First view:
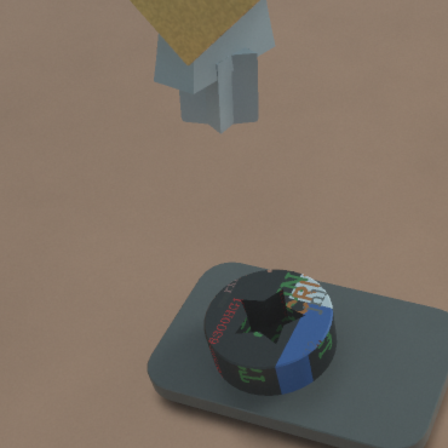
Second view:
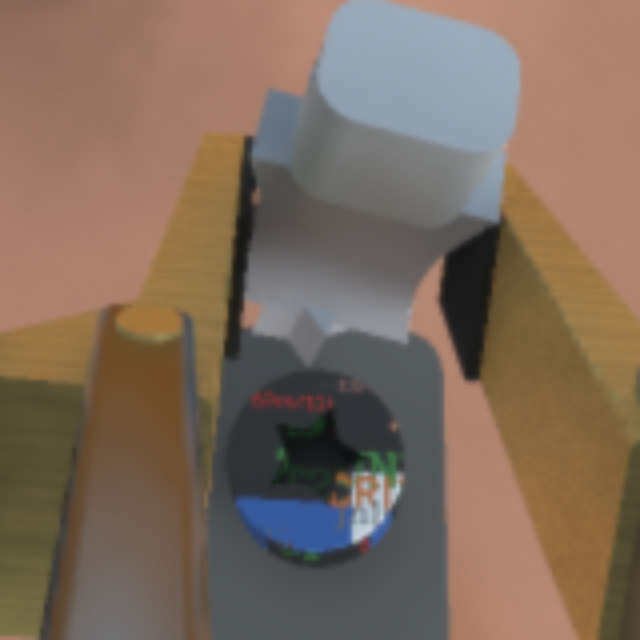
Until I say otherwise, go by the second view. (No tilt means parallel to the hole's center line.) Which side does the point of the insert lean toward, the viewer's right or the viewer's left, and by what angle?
The viewer's left, 12°
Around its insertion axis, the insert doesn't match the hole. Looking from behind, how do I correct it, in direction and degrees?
Counter-clockwise by 8°
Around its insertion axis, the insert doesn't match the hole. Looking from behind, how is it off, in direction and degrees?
Clockwise by 8°
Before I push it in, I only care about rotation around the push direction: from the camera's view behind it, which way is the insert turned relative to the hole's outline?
Clockwise
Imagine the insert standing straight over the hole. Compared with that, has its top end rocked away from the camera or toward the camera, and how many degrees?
Toward the camera, 5 degrees.
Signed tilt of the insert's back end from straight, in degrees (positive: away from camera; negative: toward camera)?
-5°
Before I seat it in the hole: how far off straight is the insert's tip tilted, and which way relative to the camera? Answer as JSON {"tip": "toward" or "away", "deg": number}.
{"tip": "away", "deg": 5}
